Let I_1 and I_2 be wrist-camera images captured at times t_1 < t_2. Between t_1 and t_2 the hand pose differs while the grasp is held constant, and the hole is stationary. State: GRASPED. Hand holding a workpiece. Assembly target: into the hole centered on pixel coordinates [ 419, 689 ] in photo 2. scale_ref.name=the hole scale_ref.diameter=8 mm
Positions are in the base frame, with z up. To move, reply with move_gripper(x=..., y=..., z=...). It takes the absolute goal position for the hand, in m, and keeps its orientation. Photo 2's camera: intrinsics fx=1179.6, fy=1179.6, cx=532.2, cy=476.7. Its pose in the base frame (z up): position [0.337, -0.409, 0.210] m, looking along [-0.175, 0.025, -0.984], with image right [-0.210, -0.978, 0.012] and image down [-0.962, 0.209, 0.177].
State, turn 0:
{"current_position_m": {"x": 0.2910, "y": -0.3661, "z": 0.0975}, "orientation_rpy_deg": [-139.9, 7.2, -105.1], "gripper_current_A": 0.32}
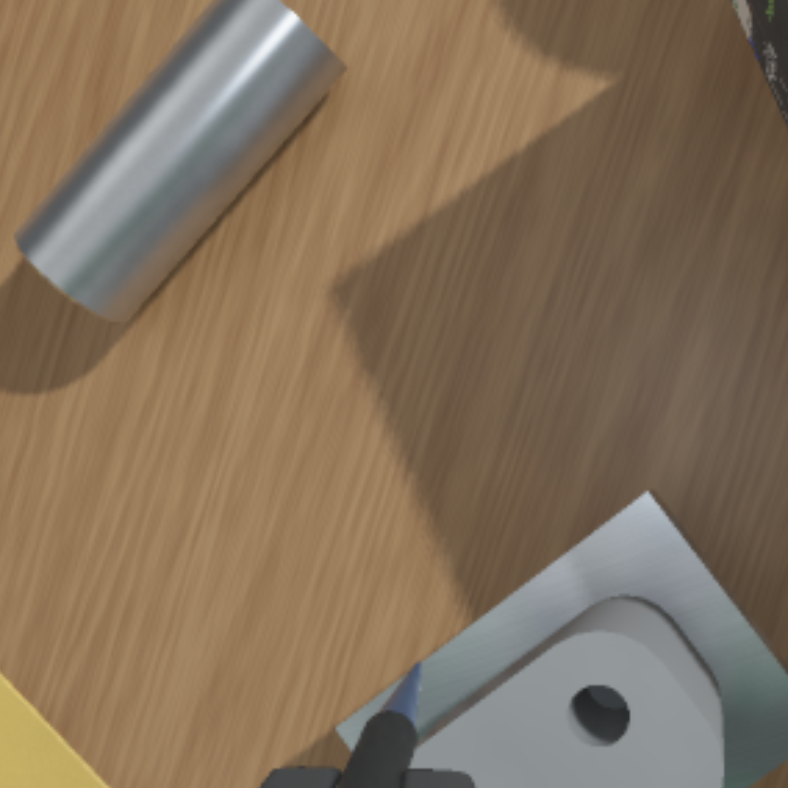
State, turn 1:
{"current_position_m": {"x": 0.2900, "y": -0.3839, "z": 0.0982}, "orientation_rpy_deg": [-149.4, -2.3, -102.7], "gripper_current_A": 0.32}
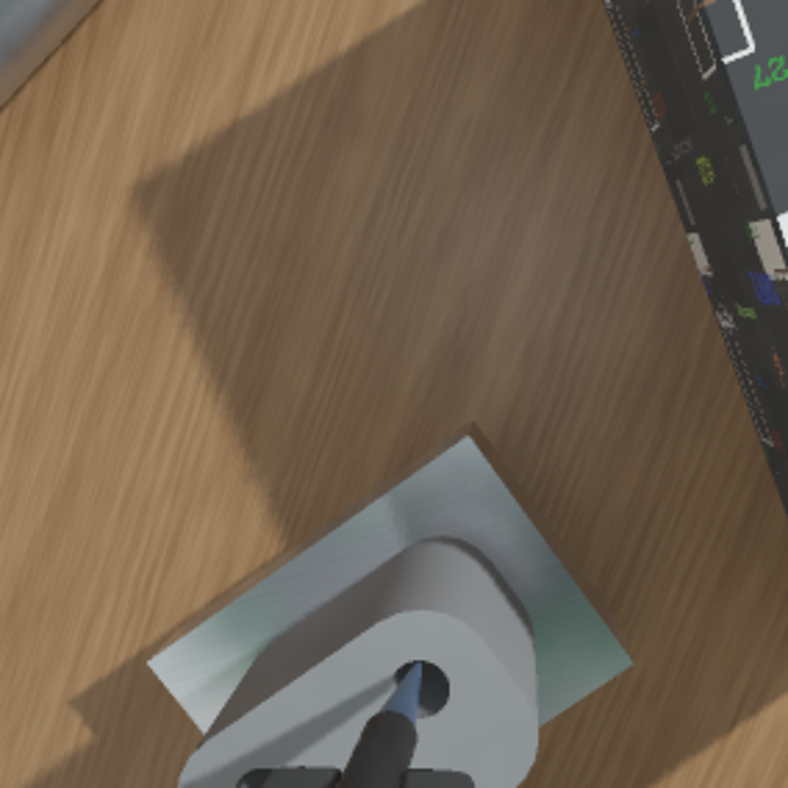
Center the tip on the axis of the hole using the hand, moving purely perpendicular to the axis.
move_gripper(x=0.2867, y=-0.3833, z=0.0982)
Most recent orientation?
[-149.4, -2.3, -102.7]
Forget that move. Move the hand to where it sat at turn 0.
move_gripper(x=0.2910, y=-0.3661, z=0.0975)
